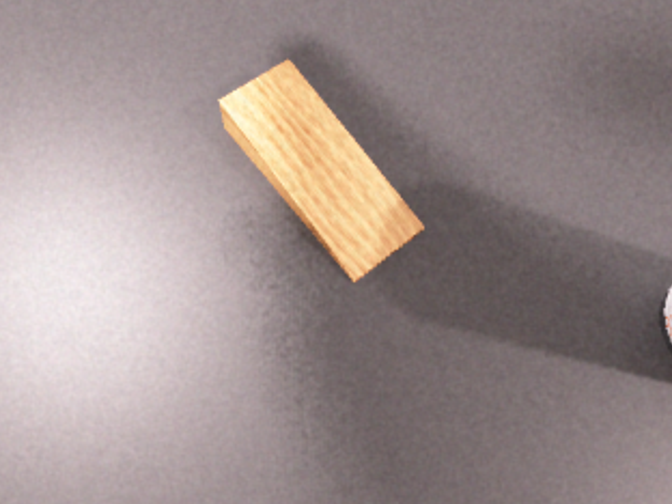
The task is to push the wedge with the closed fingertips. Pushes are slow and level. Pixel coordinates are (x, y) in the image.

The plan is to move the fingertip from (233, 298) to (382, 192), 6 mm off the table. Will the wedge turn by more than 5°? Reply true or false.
true
